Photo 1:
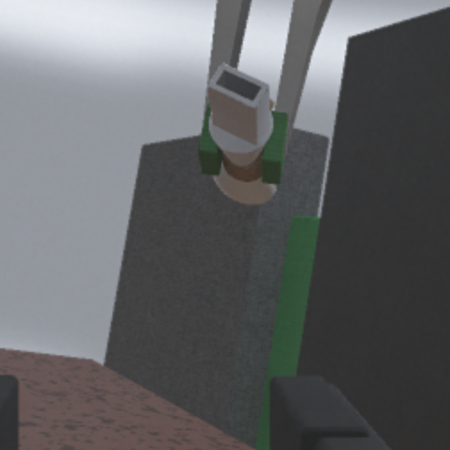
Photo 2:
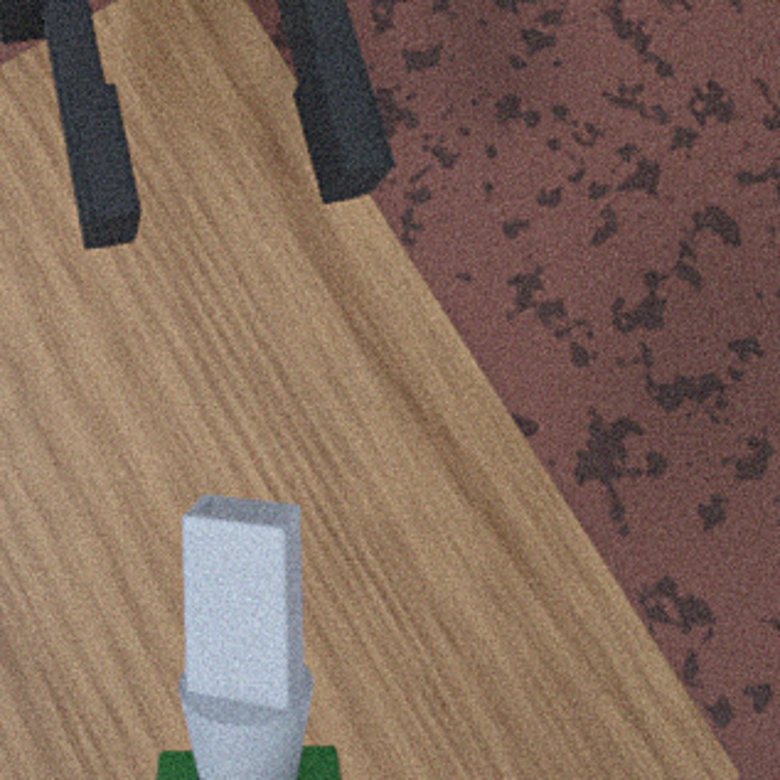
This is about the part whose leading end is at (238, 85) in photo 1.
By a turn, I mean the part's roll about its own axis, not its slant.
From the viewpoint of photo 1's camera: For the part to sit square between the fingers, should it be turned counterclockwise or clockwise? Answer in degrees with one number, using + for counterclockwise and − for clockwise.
19
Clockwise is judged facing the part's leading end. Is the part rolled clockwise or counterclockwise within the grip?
clockwise
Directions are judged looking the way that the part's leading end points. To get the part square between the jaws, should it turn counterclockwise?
no
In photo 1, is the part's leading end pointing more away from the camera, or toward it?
toward
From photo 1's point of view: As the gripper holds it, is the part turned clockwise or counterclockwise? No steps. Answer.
clockwise
